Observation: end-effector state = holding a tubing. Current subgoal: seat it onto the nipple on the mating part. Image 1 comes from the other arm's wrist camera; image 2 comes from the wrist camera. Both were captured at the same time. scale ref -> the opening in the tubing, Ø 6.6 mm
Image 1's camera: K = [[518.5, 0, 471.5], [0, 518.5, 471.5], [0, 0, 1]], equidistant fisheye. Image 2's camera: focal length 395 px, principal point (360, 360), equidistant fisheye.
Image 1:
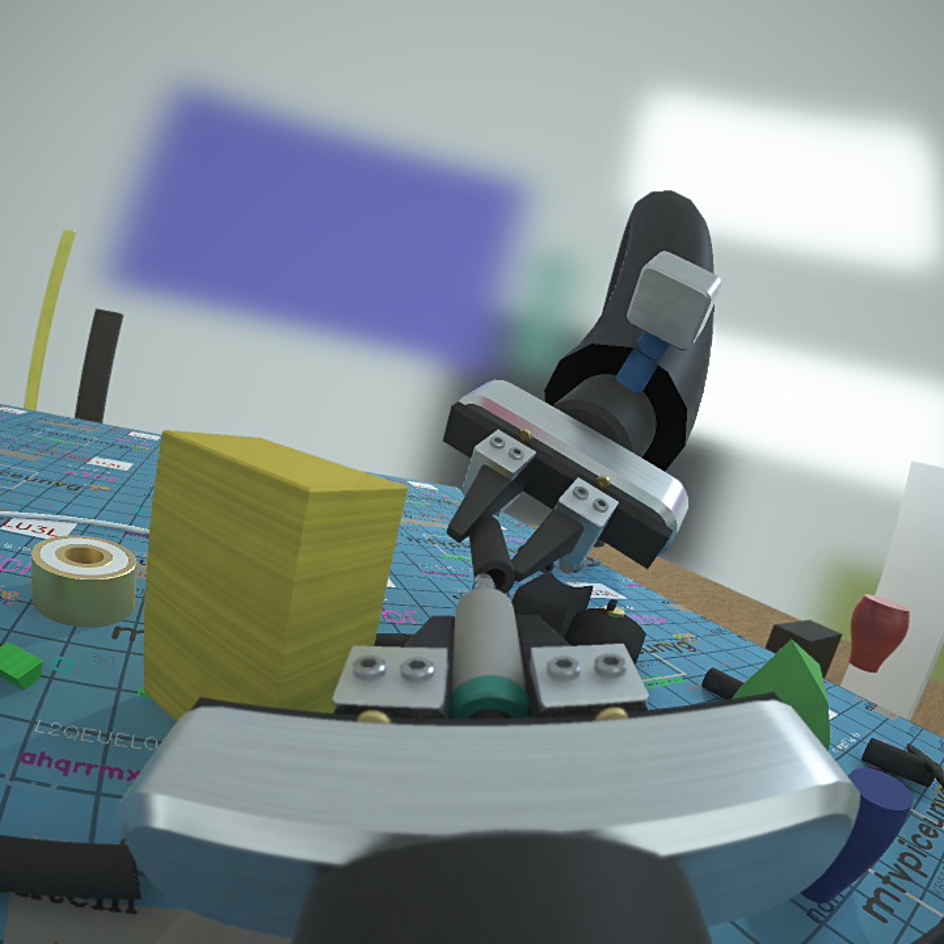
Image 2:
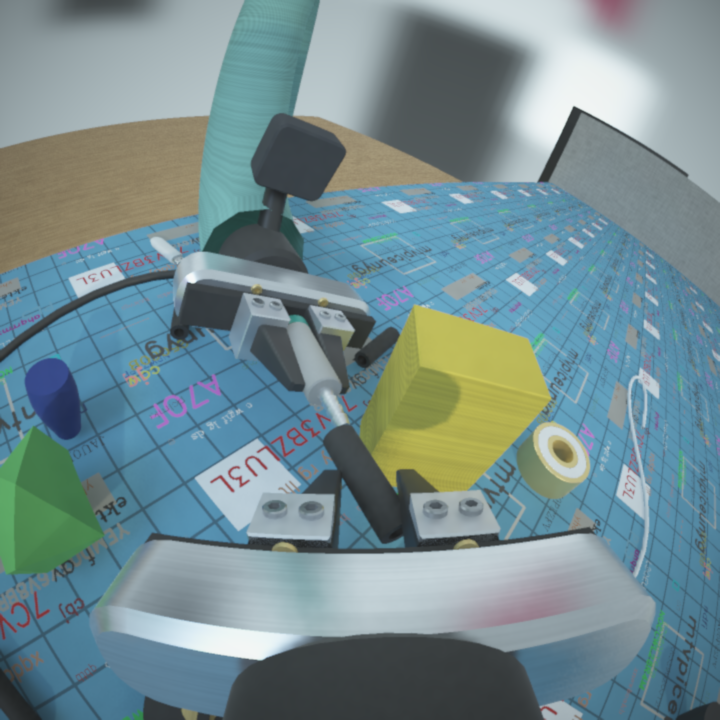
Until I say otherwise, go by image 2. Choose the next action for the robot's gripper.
Swing the tubing's rear end 3° to the left, pivoting on its leading end. Move the tubing 3 mm to the right and 2 mm away from the viewer. Then push it straight on.
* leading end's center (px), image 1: (494, 579)
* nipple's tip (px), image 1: (483, 581)
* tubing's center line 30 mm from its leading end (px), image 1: (486, 539)
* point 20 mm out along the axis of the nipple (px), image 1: (481, 554)
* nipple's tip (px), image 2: (343, 428)
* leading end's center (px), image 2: (338, 436)
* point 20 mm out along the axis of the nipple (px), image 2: (369, 474)
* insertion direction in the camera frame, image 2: [-0.42, -0.62, 0.67]
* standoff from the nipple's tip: 3 mm
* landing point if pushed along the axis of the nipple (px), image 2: (334, 429)
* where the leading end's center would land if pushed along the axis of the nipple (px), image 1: (495, 583)
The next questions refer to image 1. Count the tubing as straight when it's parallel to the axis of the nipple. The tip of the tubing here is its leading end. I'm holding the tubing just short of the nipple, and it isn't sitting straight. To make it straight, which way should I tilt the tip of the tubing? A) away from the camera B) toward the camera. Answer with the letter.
B
